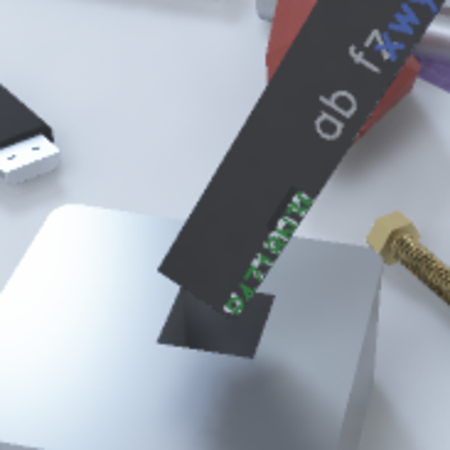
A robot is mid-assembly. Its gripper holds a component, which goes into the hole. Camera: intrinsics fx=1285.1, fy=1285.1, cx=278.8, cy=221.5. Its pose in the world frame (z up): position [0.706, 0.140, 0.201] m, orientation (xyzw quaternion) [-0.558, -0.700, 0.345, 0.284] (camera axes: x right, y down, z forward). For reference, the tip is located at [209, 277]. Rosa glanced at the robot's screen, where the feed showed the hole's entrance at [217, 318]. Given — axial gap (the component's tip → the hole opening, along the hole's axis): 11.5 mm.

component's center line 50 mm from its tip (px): [369, 22]
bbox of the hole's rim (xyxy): [155, 280, 275, 359]
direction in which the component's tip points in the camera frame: [-0.47, 0.74, 0.48]
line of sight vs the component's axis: 57°
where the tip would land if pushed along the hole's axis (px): [211, 332]
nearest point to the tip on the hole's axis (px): [216, 264]
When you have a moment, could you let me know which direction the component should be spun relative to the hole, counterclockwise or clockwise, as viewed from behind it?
Counterclockwise
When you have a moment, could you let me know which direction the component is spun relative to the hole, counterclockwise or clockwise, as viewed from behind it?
Clockwise
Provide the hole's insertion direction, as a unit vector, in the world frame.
[0.00, 0.00, -1.00]
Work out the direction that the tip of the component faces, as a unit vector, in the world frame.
[0.16, -0.44, -0.88]
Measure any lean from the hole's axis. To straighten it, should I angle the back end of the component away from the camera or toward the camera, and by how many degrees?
Toward the camera, 2 degrees
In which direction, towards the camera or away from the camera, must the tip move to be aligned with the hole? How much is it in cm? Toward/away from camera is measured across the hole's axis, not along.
away, 0.3 cm
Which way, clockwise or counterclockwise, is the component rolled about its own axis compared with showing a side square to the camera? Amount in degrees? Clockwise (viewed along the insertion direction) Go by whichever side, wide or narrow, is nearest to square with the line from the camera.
clockwise, 3°
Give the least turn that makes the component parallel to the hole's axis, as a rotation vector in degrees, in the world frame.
[26, 9, 0]
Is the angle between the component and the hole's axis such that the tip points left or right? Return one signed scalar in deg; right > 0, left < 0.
-28
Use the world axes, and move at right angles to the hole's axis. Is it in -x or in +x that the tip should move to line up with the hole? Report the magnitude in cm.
-x, 0.4 cm
